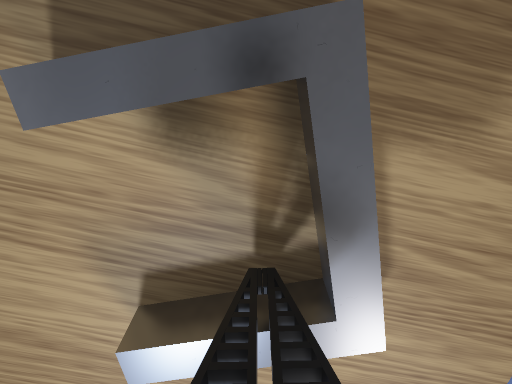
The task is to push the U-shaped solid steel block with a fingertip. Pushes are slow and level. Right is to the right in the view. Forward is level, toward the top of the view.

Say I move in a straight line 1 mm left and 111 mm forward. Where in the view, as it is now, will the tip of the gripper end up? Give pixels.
[261, 24]

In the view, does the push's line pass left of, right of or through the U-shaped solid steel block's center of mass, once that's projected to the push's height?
Through it

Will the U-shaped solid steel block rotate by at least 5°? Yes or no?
No
